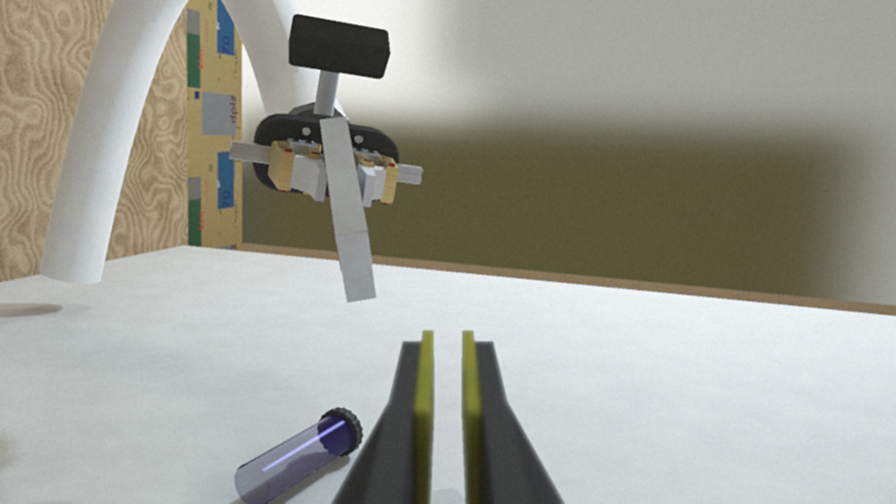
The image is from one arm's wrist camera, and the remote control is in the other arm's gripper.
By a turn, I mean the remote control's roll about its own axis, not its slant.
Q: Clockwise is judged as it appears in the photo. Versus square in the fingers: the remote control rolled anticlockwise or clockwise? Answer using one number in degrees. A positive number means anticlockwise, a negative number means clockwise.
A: 19
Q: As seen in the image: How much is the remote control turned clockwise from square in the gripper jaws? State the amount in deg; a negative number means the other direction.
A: -19
